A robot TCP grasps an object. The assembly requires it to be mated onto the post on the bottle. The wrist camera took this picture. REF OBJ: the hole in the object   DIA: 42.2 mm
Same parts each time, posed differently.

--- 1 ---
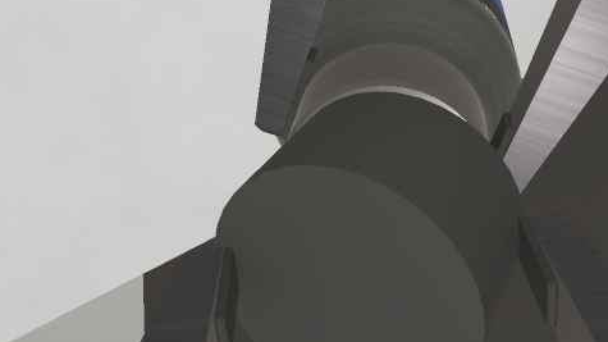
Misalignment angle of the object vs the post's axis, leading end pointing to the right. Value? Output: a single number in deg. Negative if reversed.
19

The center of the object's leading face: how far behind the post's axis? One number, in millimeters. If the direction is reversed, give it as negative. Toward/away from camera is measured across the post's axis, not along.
-0.5

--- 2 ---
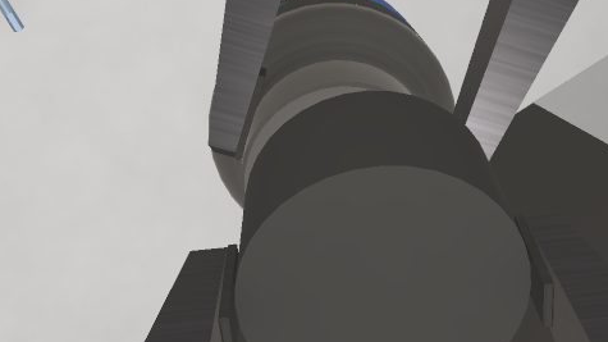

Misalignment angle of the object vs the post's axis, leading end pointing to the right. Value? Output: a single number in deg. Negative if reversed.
3

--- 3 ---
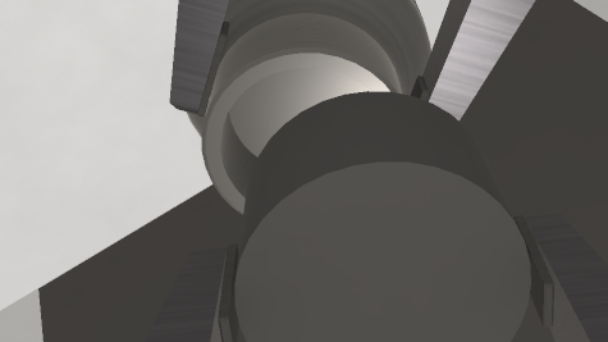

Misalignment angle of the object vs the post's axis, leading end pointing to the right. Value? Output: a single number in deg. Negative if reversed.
0

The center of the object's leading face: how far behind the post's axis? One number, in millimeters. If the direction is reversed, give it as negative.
6.5

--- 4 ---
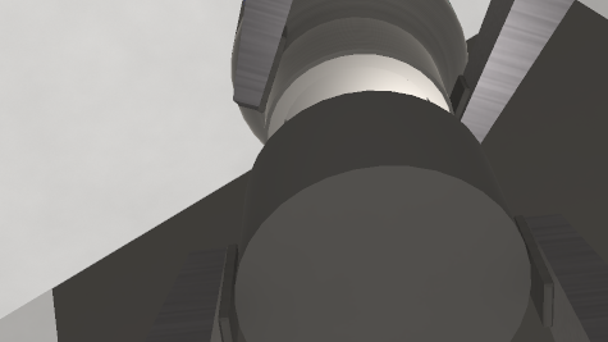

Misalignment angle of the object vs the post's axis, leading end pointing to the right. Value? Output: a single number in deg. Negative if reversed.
0

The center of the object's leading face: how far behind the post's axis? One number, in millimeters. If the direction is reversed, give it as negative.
0.0

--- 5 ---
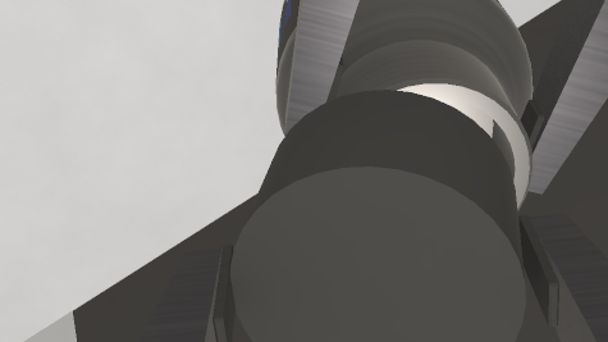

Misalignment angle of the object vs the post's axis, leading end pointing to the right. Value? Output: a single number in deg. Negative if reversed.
11
